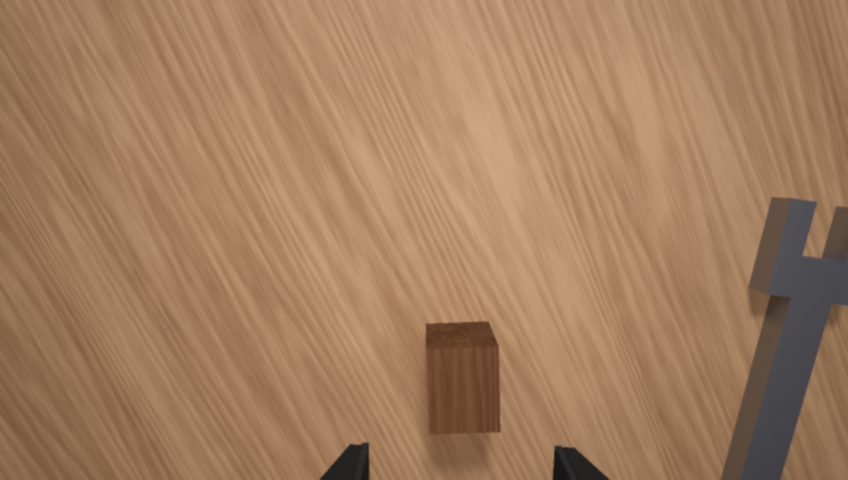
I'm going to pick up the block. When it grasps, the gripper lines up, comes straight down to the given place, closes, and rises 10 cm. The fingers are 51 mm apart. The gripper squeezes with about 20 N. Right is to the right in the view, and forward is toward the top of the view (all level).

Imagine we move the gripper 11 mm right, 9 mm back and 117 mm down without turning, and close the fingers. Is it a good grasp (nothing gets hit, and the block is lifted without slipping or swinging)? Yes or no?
Yes

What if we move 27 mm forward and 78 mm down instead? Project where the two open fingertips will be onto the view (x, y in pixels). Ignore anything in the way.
(391, 295) and (505, 297)
